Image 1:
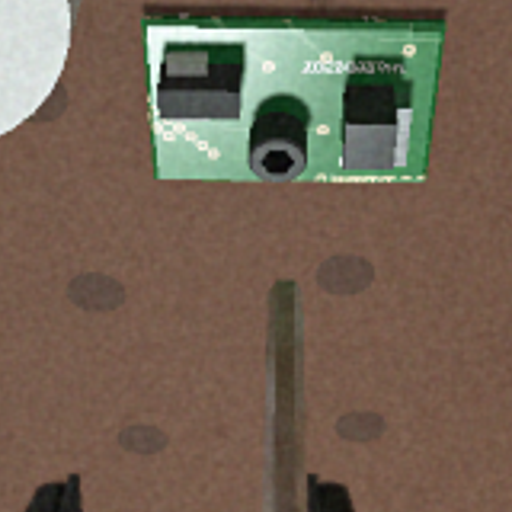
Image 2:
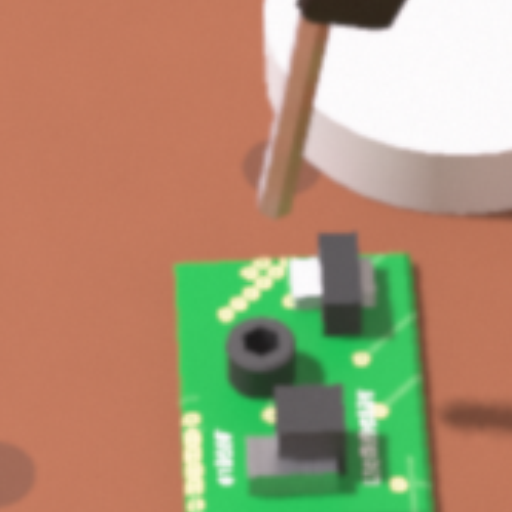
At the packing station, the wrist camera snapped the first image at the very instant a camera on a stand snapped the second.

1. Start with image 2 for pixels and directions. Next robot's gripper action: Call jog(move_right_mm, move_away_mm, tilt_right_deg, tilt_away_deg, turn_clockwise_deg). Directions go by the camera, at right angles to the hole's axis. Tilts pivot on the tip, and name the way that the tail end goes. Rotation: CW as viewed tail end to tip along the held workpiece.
jog(-1.8, 1.1, -9, 0, 1)
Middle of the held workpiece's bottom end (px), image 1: (285, 290)
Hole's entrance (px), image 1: (277, 162)
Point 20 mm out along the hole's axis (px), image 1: (275, 270)
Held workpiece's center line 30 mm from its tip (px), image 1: (284, 495)
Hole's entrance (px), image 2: (260, 341)
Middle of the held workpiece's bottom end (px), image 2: (273, 207)
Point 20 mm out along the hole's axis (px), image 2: (258, 228)
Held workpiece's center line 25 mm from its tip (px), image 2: (307, 54)
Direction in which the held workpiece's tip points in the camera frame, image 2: [-0.13, 0.63, 0.76]
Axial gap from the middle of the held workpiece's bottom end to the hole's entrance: 25 mm
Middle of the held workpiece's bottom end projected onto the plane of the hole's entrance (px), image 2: (276, 348)
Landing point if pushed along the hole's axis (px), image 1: (285, 152)
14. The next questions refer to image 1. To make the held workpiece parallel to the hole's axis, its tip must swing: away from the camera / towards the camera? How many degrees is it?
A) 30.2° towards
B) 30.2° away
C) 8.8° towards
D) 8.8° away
C
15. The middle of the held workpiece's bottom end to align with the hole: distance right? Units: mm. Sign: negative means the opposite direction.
-1
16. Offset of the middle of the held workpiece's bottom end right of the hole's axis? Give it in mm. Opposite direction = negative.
1
